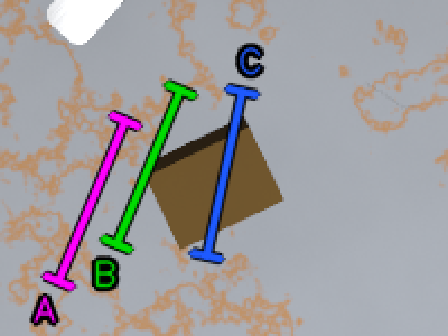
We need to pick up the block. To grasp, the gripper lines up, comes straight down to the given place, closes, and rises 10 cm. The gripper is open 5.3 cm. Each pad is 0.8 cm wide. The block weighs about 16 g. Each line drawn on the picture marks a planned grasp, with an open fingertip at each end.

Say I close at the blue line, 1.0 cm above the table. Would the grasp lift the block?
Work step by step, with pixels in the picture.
Open fingertips: (206, 256) and (242, 91)
Way in: clear.
The fingers overlap it by 1.1 cm from their tips.
Width at the pads: 3.3 cm
Once gripped, the pads press on it about 5° from head-on.
Weight: about 16 g
Center of mass: (213, 180), 0.4 cm horizontally from the middle of where it's gripped
The pads can hold that.
Answer: Yes.
